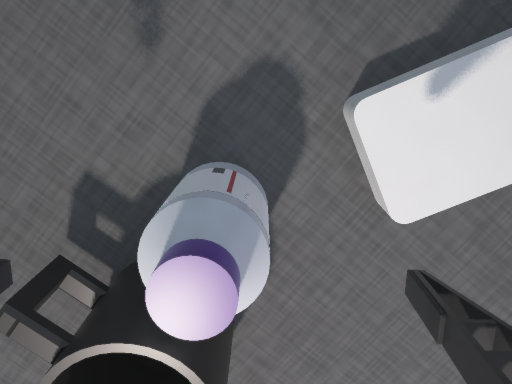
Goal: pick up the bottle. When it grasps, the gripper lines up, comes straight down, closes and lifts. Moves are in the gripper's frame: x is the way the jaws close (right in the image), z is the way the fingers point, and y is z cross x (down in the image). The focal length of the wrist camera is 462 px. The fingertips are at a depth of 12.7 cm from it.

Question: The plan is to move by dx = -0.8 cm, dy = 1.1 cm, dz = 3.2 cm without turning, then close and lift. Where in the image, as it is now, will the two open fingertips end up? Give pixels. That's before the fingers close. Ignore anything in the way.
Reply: (40, 261) and (350, 269)

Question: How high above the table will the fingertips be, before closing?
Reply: 7.3 cm

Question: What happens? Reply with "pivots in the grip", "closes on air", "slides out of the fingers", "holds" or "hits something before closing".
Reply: holds

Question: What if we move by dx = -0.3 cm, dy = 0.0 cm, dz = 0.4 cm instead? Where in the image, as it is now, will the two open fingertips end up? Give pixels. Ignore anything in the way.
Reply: (6, 264) and (389, 274)

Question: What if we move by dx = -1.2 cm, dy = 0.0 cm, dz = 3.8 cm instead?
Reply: (34, 226) and (338, 233)

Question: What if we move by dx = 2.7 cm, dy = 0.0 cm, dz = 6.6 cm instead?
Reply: (160, 206) and (422, 213)

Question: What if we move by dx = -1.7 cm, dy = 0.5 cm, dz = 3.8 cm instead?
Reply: (23, 239) and (325, 246)
